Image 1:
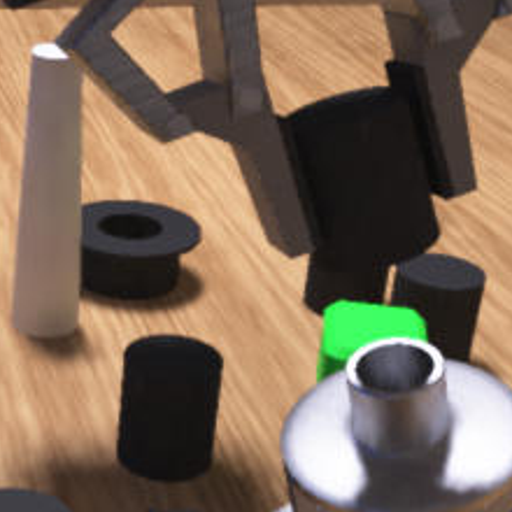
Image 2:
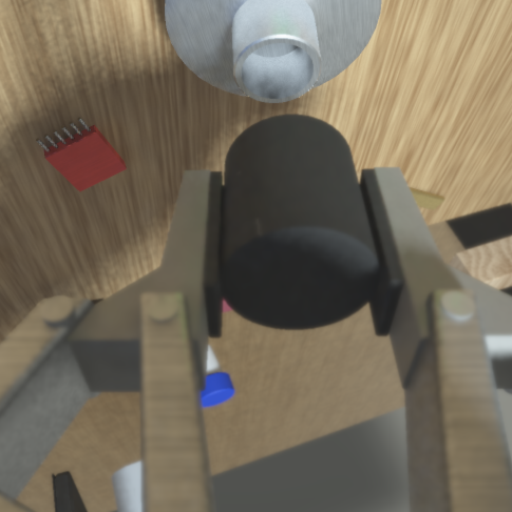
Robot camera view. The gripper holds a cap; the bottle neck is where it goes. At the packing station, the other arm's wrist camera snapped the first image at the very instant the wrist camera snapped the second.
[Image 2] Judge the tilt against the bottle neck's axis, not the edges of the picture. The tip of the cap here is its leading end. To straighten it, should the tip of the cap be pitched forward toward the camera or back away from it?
The tip should be pitched forward toward the camera.

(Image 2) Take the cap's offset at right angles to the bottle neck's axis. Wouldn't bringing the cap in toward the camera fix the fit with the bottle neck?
No

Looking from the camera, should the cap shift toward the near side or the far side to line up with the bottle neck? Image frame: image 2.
Far side

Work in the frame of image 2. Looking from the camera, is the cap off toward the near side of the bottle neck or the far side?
Near side
